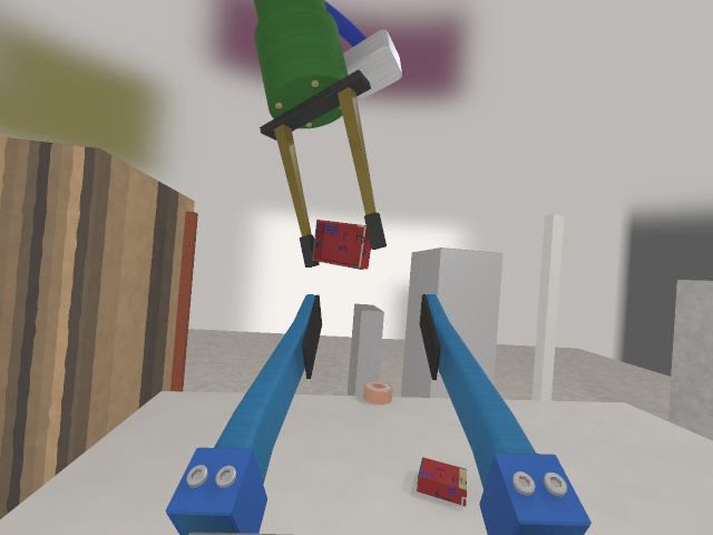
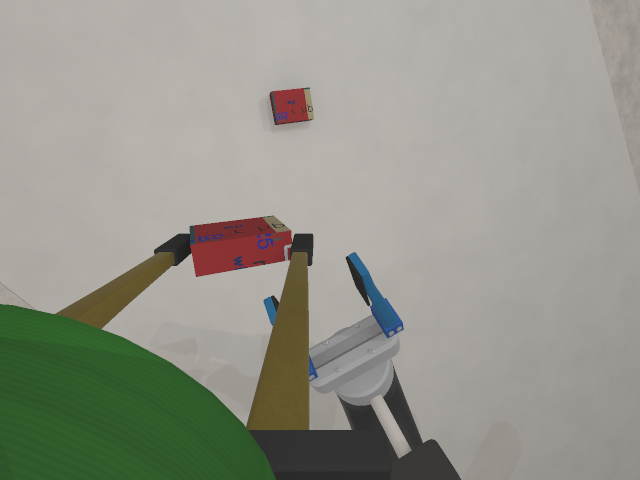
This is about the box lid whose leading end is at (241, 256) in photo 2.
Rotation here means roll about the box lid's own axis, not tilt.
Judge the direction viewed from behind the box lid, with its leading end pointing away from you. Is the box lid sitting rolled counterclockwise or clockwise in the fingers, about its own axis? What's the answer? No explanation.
counterclockwise
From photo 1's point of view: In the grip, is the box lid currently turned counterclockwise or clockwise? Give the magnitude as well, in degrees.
clockwise, 22°
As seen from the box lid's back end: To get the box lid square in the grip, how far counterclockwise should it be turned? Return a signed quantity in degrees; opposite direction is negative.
-22
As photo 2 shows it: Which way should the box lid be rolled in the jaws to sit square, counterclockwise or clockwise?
clockwise
